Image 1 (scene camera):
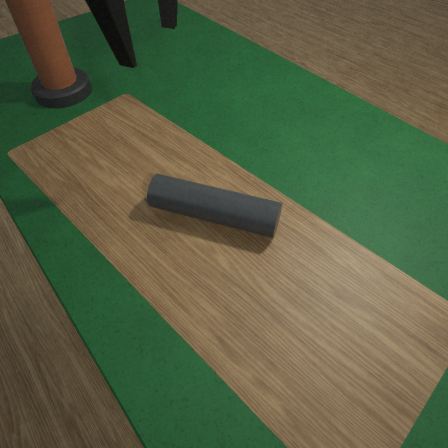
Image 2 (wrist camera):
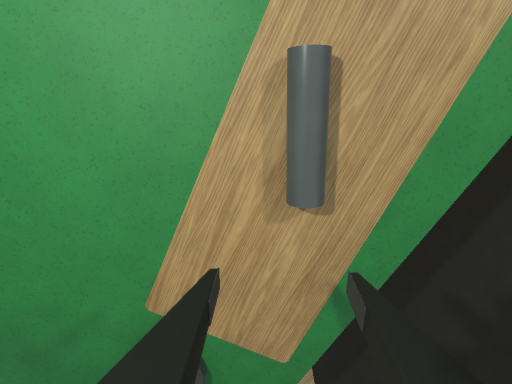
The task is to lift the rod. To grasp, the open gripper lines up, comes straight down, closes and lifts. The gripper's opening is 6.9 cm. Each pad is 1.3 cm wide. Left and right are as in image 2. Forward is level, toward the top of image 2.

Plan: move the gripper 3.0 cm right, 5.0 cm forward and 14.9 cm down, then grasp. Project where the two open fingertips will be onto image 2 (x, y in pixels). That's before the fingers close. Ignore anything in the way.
(272, 144) and (344, 145)

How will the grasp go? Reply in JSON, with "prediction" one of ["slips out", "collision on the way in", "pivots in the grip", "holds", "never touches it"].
{"prediction": "holds"}
